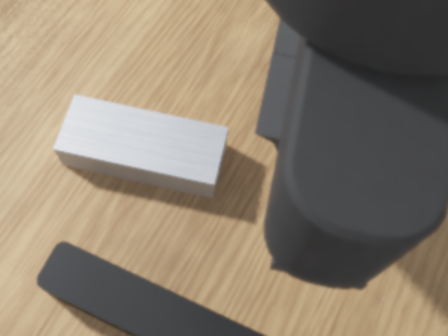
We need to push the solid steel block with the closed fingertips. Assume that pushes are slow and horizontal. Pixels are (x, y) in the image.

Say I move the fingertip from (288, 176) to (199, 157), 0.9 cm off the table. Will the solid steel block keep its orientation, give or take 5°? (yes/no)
yes
